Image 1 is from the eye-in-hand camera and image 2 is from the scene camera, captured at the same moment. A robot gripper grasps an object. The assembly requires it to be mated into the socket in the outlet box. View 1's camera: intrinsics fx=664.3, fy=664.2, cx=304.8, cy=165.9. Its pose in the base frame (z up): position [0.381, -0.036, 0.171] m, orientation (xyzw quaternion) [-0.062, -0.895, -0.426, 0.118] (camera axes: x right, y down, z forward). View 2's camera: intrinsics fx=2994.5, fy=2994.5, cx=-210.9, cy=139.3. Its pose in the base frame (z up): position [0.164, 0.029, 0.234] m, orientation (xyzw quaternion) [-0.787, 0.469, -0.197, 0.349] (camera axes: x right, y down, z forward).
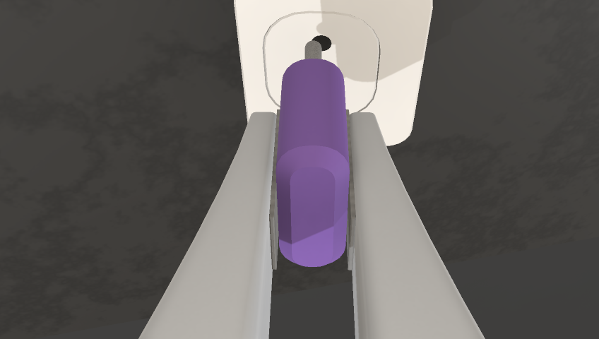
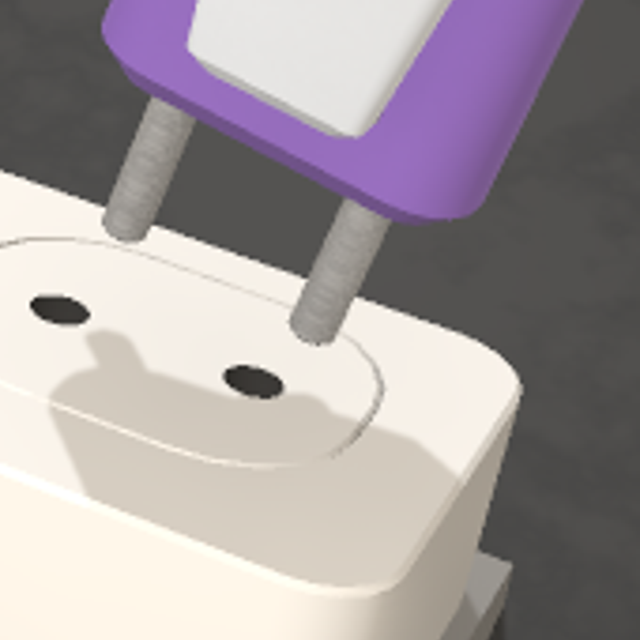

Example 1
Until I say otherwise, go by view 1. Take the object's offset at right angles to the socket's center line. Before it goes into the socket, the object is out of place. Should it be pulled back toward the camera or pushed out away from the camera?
Pushed out
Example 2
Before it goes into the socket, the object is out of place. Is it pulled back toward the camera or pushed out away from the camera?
Pulled back
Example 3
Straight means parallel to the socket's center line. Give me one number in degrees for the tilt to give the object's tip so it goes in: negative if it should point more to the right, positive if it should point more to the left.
-2°
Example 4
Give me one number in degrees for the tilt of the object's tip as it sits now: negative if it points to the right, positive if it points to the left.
+2°
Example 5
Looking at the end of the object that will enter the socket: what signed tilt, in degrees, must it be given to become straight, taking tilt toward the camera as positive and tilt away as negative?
10°
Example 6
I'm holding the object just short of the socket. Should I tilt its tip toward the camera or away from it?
Toward the camera.
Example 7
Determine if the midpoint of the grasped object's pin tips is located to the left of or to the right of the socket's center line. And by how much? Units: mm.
Left, 2.0 mm
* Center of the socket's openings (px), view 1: (321, 69)
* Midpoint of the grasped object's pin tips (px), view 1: (313, 77)
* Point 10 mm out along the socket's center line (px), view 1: (319, 94)
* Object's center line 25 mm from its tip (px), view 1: (312, 133)
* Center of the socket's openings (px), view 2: (155, 345)
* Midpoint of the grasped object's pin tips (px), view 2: (215, 282)
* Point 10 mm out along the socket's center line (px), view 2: (177, 248)
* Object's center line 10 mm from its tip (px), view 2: (254, 193)
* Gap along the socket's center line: 7.2 mm
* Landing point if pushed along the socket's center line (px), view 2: (199, 350)
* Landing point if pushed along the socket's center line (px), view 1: (314, 59)
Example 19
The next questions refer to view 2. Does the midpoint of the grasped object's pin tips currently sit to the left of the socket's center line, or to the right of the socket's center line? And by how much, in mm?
Right, 3.9 mm
